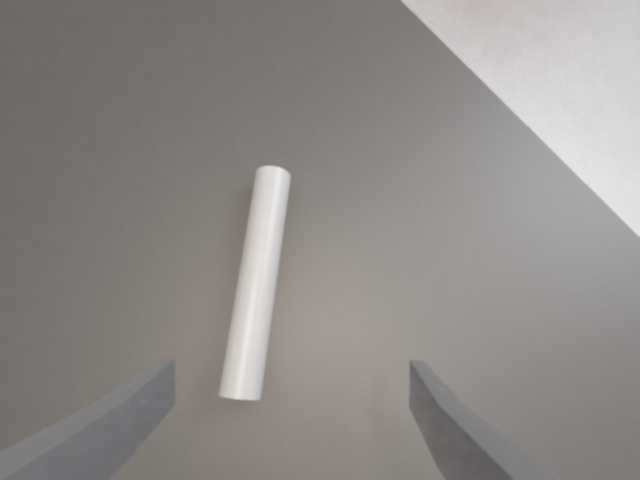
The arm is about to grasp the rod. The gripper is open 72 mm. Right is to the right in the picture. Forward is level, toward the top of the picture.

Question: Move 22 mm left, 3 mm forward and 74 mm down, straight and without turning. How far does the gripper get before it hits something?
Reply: About 70 mm
